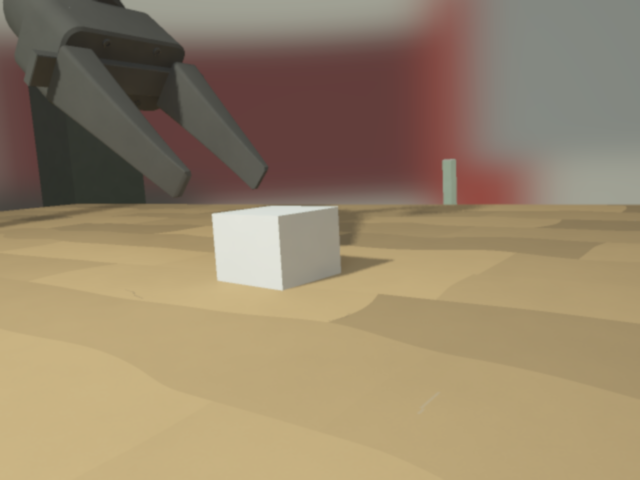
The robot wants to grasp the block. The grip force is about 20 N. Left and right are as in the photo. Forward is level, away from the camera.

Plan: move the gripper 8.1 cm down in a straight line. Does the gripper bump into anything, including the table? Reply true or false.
true
